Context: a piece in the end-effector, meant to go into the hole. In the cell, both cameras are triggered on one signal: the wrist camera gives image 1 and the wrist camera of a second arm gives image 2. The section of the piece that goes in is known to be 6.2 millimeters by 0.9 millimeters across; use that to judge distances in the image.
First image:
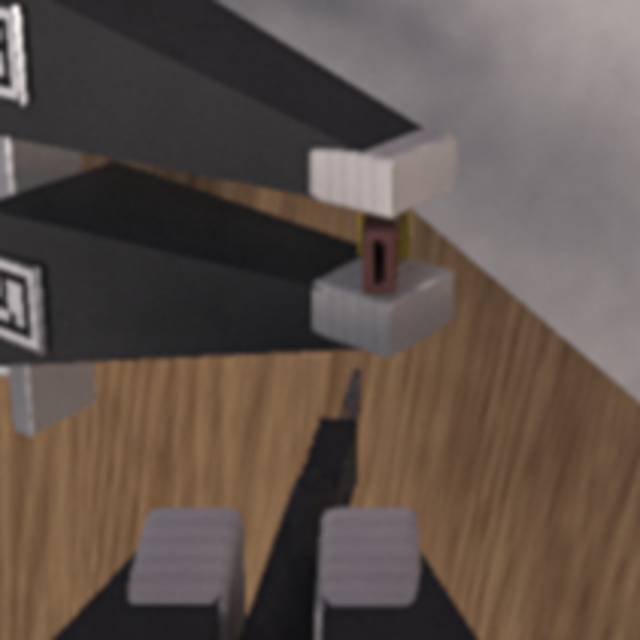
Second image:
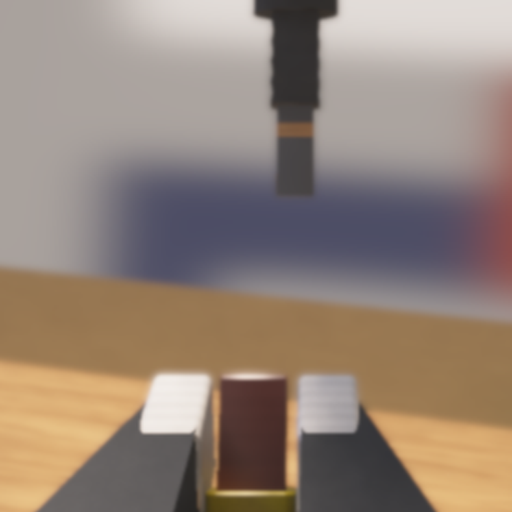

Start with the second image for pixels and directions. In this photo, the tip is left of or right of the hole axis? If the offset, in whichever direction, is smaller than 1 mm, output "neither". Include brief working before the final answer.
Tip at x=295, y=196, hole at x=254, y=375
Gap along the axis ≈ 27.3 mm
Pushed straight in, it lands at x=293, y=374
Its miss has a component of 39.2 px right
Scale that way ≈ 6.67 px/mm
Offset = 39.2 / 6.67 = 5.9 mm
Answer: Right

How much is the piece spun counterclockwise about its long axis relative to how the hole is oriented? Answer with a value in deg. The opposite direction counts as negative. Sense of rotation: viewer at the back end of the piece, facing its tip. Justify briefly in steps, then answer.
Across its tip, its midline runs from x=275, y=196 to x=314, y=196
Matched to the hole, that would run from x=275, y=196 to x=314, y=196
So it's rolled about 0°
Answer: 0

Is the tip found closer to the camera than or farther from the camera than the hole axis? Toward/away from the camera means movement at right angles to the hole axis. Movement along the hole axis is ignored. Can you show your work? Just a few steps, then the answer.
The second image: tip at x=295, y=196, hole at x=254, y=375
The first image: tip at x=357, y=389, hole at x=378, y=262
Let g be the gap along the axis, d the offset away from the second image's camera, and s the offset to the right in the second image
s ≈ 5.9 mm
In the second image it looks 27.3 mm out along the axis: 1.0 g - 0.01 d = 27.3
In the first image it looks -0.6 mm across the axis (right is positive): 0.99 d + 0.17 s = -0.6
Solving: g = 27.3 mm, d = -1.6 mm
Answer: Closer

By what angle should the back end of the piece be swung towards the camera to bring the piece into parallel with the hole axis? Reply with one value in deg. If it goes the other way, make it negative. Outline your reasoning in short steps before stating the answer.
Tip at x=295, y=196
30 mm back along its center line: x=295, y=19
If it were straight, that would be at x=296, y=24
The difference has a component of 5.9 px closer to the camera
At about 2.63 px/mm, that's 5.9 / 2.63 = 2.2 mm
Its back end leans asin(2.2 / 30) = 4° that way, so its tip points farther from the camera
Answer: -4
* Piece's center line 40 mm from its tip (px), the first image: x=298, y=585
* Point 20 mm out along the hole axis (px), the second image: x=257, y=243
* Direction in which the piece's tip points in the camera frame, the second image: [0.00, 0.98, -0.21]
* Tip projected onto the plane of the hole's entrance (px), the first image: x=369, y=300
